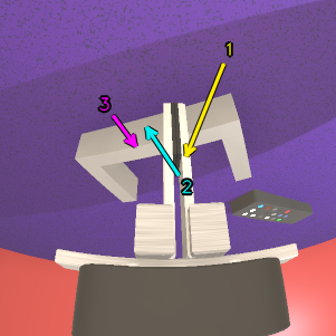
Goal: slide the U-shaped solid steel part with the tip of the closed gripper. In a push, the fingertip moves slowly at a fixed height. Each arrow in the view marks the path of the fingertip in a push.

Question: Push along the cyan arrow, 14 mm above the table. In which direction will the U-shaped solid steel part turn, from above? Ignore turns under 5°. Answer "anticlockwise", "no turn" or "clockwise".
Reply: no turn
